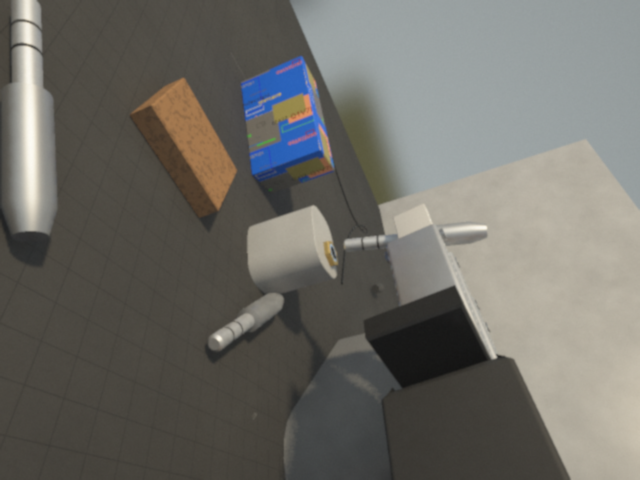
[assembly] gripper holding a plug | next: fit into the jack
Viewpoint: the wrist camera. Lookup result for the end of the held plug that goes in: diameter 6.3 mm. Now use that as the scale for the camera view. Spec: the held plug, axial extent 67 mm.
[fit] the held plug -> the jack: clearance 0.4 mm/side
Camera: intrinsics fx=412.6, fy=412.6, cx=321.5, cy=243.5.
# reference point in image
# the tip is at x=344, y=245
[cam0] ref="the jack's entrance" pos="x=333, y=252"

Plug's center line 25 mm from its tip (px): x=394, y=240
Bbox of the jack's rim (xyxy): [330, 246, 335, 259]
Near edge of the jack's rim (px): x=331, y=253
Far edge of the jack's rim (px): x=334, y=252
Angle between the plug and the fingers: 82°
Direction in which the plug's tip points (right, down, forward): [-0.96, 0.11, 0.25]
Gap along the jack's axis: 0.69 cm
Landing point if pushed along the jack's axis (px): x=331, y=249
